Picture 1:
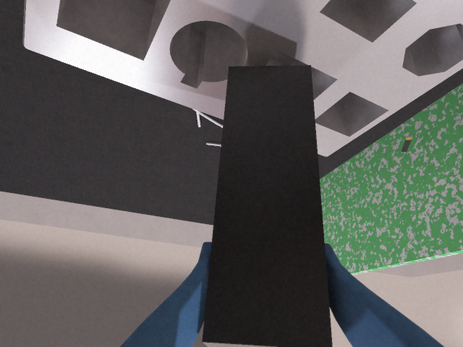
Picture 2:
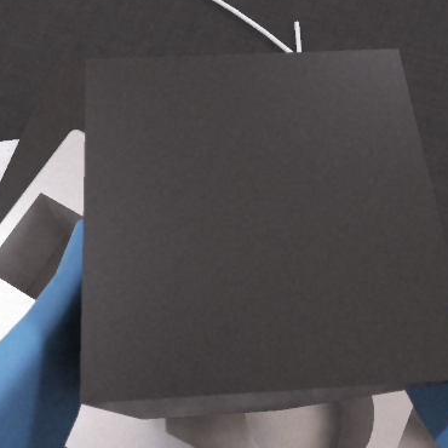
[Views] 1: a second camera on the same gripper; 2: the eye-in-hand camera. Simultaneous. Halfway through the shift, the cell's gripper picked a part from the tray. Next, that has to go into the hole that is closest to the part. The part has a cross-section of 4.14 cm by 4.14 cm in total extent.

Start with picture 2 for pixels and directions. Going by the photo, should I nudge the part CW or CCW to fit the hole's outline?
Nudge it 34° CW.
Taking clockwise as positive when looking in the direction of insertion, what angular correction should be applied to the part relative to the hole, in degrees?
34°
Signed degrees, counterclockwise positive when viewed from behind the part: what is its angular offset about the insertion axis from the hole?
+34
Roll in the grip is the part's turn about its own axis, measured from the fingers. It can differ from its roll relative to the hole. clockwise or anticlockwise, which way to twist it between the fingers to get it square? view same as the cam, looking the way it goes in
clockwise
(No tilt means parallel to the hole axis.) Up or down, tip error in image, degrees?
Up 2°
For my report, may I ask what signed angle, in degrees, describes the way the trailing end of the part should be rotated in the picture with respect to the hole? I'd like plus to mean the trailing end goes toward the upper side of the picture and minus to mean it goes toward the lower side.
+2°
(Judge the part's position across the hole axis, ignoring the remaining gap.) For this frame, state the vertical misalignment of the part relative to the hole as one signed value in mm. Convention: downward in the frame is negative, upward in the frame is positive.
-9 mm
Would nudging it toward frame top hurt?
No
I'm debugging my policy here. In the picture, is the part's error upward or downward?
Downward
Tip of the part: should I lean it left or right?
Right.
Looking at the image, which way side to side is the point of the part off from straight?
Left
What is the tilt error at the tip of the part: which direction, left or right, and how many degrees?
Left, 2°
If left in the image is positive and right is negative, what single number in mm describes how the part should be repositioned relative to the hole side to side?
+11 mm
